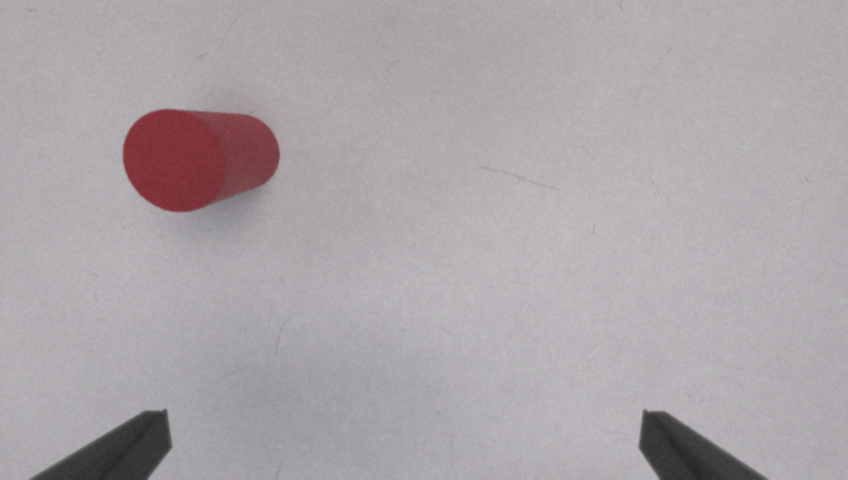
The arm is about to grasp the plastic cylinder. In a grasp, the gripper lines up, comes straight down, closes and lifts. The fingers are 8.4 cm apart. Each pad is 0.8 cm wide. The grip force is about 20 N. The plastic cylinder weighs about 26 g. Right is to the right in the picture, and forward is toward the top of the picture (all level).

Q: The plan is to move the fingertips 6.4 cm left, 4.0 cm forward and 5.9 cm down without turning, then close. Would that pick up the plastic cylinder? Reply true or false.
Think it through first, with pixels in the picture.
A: Open fingertips: (29, 171) and (331, 172)
Their height above the table: 4.5 cm
Way in: clear.
The fingers overlap it by 0.5 cm from their tips.
Width at the pads: 2.7 cm
Once gripped, the pads press on it head-on.
Weight: about 26 g
Center of mass: (213, 156), 0.3 cm horizontally from the middle of where it's gripped
The pads can hold that.
Answer: true
